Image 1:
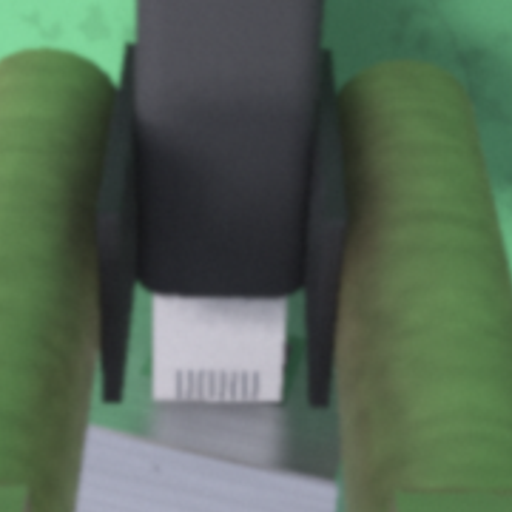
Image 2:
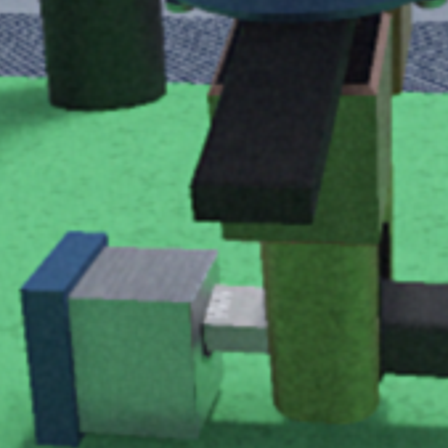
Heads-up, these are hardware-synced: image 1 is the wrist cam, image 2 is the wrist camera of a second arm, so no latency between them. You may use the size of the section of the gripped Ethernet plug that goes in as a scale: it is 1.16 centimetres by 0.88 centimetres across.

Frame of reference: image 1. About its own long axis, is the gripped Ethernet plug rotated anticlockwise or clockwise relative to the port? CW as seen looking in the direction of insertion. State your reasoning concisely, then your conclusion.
Across its tip, its midline runs from x=155, y=375 to x=279, y=377
Matched to the port, that would run from x=158, y=363 to x=277, y=389
So it's rolled about 15° anticlockwise
So: anticlockwise

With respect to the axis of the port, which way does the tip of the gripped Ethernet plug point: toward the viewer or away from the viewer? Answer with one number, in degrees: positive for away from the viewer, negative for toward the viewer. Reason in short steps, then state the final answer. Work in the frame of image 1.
If it were straight, the gripped Ethernet plug would be seen about 44° from end-on
It's seen about 45° from end-on
Its tail end leans 45 - 44 = 1° away from the viewer, so its tip points toward the viewer
So: -1

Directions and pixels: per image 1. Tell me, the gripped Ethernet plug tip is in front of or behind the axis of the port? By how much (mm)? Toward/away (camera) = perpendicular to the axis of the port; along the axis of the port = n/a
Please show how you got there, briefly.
Image 1: tip at x=217, y=376, port at x=225, y=356
Image 2: tip at x=209, y=317, port at x=208, y=331
Let g be the gap along the axis, d the offset away from image 1's camera, and s the offset to the right in image 1
s ≈ -0.7 mm
In image 1 it looks -1.8 mm out along the axis: 0.71 g + 0.71 d = -1.8
In image 2 it looks 0.0 mm out along the axis: 0.98 g + 0.13 d - 0.15 s = 0.0
Solving: g = 0.3 mm, d = -2.8 mm
So: in front, 2.8 mm

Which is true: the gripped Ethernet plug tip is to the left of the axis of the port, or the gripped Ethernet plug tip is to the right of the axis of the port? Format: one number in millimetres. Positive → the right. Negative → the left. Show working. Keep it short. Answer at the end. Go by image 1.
Tip at x=217, y=376, port at x=225, y=356
Gap along the axis ≈ 0.3 mm
Pushed straight in, it lands at x=217, y=378
Its miss has a component of 6.9 px to the left
Scale that way ≈ 10.54 px/mm
Offset = 6.9 / 10.54 = 0.7 mm
So: -0.7

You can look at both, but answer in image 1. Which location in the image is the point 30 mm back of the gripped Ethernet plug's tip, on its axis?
x=226, y=111

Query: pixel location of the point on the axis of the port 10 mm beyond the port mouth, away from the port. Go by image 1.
x=228, y=277

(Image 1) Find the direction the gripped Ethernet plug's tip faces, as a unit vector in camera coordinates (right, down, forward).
[-0.06, 0.87, 0.49]

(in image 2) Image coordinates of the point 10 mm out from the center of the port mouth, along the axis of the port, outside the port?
x=261, y=333

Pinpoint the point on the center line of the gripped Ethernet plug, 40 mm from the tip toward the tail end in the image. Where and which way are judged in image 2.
x=426, y=329

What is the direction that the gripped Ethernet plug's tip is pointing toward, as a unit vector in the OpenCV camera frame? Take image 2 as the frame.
[-0.97, -0.06, 0.25]

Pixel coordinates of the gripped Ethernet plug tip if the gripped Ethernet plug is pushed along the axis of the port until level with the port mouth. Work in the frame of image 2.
x=208, y=317

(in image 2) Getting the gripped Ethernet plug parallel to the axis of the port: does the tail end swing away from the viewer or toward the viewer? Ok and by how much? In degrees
toward, 1°
